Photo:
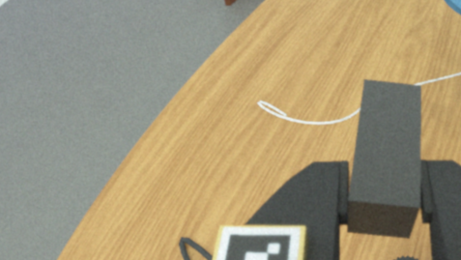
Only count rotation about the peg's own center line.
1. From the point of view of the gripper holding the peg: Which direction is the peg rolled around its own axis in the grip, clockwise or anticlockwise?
Clockwise

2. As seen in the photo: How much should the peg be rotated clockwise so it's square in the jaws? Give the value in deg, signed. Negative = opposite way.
-4

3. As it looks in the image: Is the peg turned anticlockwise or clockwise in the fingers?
Clockwise

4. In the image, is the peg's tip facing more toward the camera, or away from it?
Away
